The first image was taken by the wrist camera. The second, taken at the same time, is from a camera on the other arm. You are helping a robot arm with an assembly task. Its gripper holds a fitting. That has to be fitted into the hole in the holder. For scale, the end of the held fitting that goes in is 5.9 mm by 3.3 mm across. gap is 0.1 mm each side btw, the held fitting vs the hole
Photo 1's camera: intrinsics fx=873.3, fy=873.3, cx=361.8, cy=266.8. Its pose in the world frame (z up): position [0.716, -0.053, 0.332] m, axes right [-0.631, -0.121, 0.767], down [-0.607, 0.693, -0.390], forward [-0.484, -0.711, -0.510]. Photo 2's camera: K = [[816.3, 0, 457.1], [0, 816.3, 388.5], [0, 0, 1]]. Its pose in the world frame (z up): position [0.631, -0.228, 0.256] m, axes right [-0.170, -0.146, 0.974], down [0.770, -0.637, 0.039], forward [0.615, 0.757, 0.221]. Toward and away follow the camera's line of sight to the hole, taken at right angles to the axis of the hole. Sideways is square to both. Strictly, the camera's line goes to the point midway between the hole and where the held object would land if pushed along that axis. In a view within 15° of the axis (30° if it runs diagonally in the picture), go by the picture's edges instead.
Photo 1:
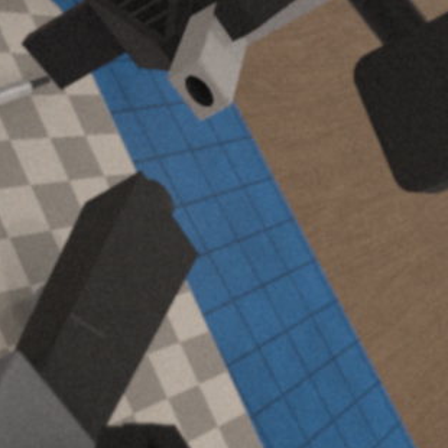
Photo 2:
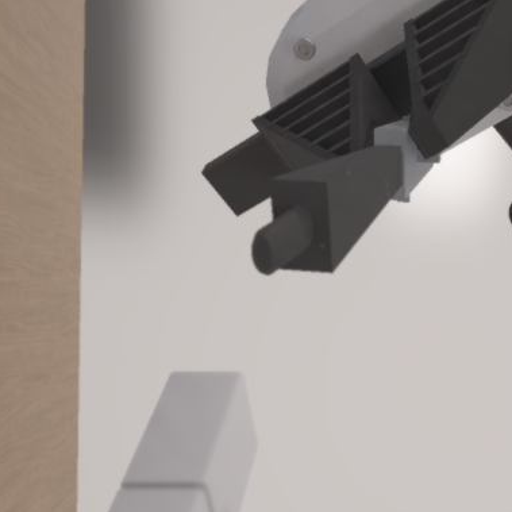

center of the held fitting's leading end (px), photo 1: (159, 195)
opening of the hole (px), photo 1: (199, 91)
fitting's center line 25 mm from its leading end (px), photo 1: (123, 266)
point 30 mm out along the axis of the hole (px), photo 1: (165, 197)
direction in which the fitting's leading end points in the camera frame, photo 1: [-0.06, -0.38, 0.92]
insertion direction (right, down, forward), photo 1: [0.01, -0.63, 0.78]
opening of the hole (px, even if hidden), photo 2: (216, 408)
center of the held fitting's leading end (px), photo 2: (261, 254)
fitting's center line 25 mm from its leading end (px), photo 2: (330, 206)
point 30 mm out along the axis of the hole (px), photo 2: (274, 249)
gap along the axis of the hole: 28.6 mm
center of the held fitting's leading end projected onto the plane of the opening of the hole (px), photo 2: (203, 408)
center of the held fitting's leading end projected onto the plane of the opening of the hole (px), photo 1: (192, 94)
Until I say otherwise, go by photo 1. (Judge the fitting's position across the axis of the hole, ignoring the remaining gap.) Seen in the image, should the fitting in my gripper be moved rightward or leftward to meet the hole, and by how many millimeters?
Rightward, 0.8 mm
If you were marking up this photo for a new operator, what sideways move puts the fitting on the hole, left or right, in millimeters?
Right, 0.8 mm
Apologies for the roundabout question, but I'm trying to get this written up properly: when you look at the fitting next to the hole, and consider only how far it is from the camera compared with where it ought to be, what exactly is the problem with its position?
It's too far from the camera
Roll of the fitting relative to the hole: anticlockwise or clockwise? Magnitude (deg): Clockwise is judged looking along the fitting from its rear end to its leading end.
1° clockwise
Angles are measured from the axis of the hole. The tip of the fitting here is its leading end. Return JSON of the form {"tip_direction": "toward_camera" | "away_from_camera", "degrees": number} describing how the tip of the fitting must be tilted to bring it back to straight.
{"tip_direction": "toward_camera", "degrees": 17}
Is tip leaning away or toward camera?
away
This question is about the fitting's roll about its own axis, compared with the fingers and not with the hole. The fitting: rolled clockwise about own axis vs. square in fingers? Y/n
no
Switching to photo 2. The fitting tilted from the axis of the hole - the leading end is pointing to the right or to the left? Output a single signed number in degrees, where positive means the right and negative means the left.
-16
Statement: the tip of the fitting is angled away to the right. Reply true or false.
false
